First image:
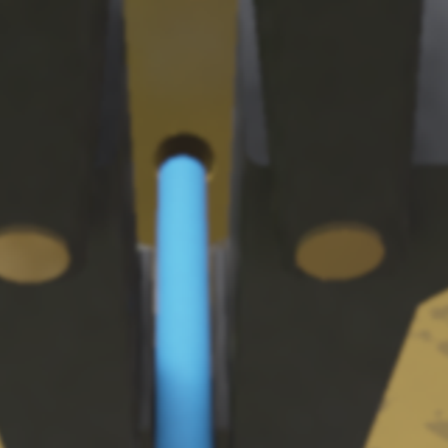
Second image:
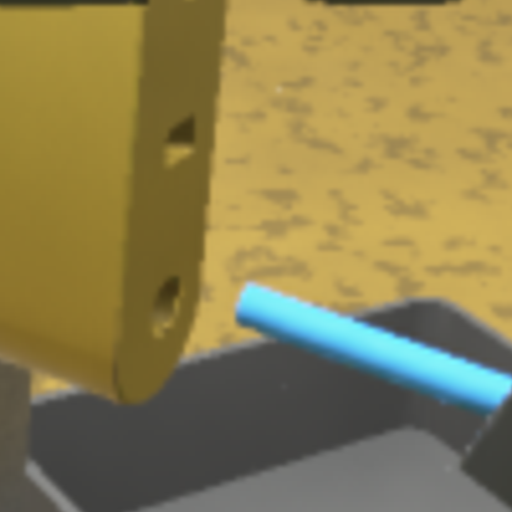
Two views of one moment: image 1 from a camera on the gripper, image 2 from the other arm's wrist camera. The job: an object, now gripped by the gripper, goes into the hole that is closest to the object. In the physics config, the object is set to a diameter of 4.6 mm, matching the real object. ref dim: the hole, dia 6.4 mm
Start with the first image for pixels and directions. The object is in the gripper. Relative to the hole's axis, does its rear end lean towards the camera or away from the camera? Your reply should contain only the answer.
away

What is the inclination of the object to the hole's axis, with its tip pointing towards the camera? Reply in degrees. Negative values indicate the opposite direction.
3.2

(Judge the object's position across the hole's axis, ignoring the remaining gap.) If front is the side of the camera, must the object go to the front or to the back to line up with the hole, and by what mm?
To the back, 3.2 mm.

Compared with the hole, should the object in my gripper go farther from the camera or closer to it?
It should go farther from the camera.

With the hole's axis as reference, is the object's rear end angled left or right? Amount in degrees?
2.0° right

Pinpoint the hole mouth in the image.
[184, 161]

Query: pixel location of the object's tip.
[182, 178]

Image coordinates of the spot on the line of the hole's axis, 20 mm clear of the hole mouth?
[178, 261]

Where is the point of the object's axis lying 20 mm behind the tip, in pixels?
[183, 298]

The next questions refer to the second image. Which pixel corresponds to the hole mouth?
[166, 305]

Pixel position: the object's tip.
[244, 304]

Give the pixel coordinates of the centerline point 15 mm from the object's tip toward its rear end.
[370, 350]

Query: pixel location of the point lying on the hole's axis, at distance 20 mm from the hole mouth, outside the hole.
[327, 359]

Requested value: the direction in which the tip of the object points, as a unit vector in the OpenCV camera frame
[-0.89, -0.27, 0.37]

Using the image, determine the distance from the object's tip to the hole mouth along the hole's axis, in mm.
9.6

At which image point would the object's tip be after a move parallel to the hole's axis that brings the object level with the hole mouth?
[168, 279]

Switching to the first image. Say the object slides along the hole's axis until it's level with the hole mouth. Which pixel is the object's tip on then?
[184, 133]

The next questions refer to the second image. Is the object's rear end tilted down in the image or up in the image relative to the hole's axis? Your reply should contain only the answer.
down
